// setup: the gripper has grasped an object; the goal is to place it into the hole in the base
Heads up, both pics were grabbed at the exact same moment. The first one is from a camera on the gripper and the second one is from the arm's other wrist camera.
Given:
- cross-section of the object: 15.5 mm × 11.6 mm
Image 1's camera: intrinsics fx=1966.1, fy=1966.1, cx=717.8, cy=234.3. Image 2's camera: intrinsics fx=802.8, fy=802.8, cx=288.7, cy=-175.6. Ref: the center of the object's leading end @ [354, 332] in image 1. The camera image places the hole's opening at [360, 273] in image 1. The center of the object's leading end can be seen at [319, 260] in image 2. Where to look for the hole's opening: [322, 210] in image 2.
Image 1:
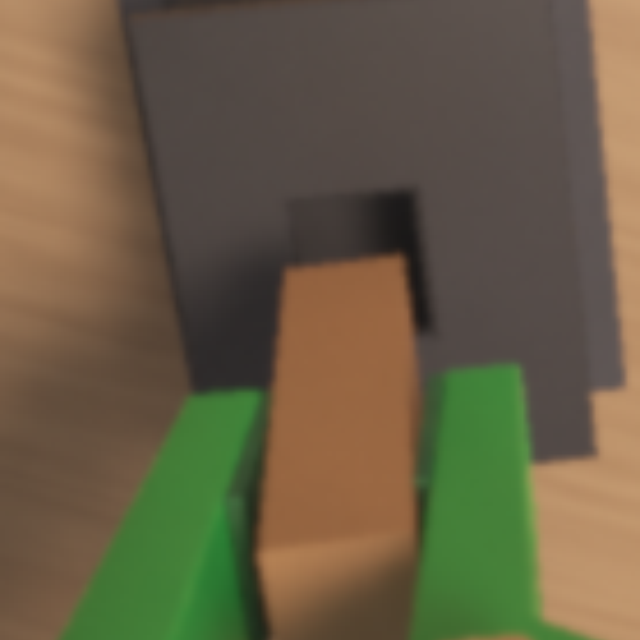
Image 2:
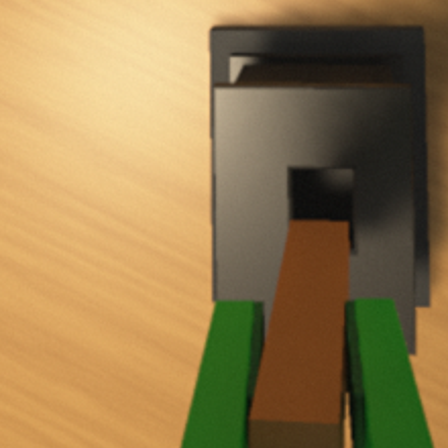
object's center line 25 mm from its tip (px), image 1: [353, 442]
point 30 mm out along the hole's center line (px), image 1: [353, 388]
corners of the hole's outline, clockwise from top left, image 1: [287, 207], [412, 192], [432, 337], [310, 351]
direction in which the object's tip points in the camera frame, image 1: [-0.17, -0.36, 0.92]
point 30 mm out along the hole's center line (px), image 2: [317, 282]
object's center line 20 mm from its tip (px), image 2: [313, 319]
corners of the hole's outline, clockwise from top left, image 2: [291, 170], [352, 170], [354, 251], [292, 250]
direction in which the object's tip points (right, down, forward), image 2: [0.09, 0.03, 0.99]
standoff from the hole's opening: 19.4 mm
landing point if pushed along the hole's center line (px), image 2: [322, 216]
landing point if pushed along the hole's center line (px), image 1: [359, 262]
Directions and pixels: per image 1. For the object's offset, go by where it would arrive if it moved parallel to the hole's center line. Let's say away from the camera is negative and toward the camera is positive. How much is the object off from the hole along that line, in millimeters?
+1.3 mm
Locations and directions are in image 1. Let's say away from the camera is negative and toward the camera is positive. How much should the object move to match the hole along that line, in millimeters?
-1.3 mm
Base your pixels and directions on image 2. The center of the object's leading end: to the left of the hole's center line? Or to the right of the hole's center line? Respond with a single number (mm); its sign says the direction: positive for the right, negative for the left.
0.1
